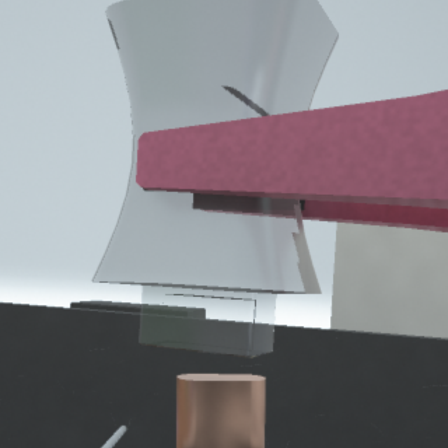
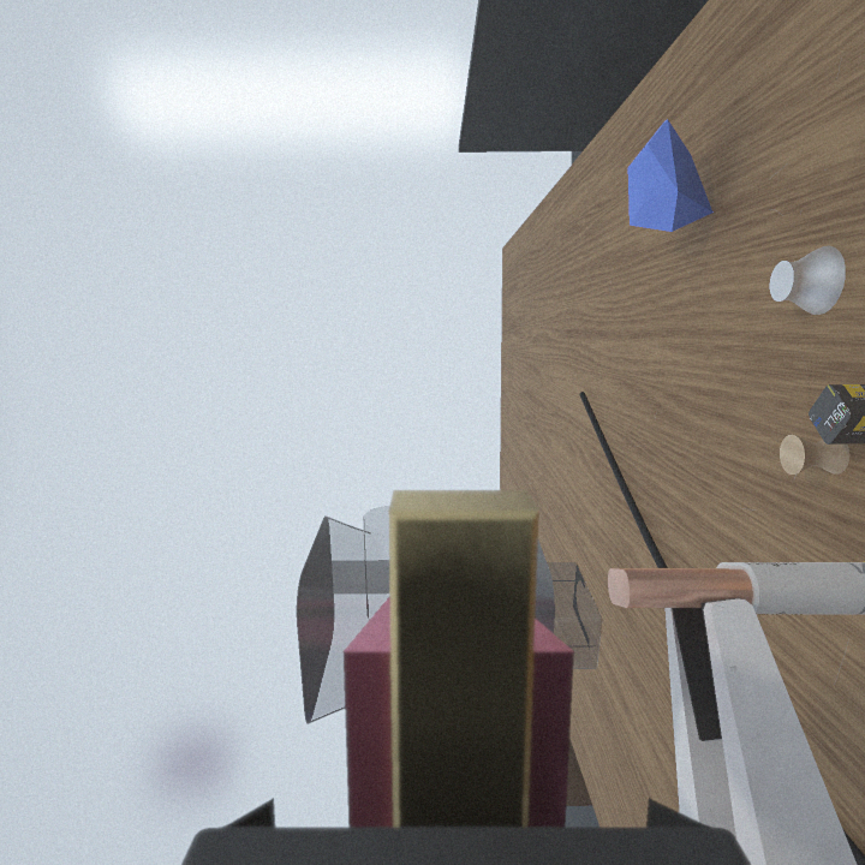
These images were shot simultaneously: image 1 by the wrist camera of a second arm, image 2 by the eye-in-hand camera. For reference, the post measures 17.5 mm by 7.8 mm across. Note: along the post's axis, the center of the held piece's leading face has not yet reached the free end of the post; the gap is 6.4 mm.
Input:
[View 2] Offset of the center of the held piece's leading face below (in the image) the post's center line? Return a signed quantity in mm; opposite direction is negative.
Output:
5.3

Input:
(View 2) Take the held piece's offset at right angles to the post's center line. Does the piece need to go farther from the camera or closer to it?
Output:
Closer to the camera, by 4.2 mm.

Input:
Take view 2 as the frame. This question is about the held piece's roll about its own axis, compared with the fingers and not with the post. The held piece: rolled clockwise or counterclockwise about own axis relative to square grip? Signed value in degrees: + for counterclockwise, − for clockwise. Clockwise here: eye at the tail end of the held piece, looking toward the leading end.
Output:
-7

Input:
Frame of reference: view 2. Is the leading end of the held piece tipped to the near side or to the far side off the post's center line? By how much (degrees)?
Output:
Far side, 3°

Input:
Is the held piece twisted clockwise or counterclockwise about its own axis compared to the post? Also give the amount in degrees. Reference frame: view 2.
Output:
Clockwise, 30°
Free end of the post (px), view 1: (220, 377)
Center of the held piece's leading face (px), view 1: (205, 348)
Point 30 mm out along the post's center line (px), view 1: (222, 225)
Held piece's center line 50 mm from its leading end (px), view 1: (221, 82)
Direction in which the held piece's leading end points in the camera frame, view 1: [-0.06, 1.00, 0.04]
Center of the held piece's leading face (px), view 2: (586, 612)
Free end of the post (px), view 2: (618, 587)
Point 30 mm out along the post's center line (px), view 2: (481, 587)
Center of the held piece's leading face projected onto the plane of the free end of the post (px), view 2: (615, 612)
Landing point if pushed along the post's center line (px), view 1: (205, 382)
